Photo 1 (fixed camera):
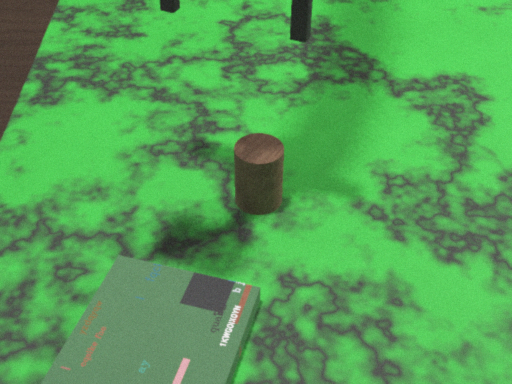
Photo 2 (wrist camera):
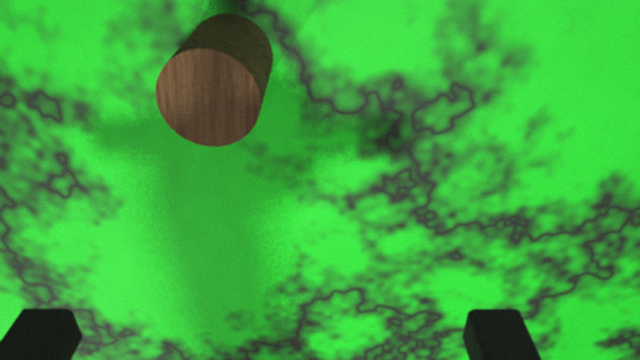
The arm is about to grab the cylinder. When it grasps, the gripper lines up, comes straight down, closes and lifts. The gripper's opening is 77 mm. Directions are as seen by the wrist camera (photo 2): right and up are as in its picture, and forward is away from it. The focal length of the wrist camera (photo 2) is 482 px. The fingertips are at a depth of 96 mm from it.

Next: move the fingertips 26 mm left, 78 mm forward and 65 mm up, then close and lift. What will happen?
It's held firmly, and lifts cleanly.
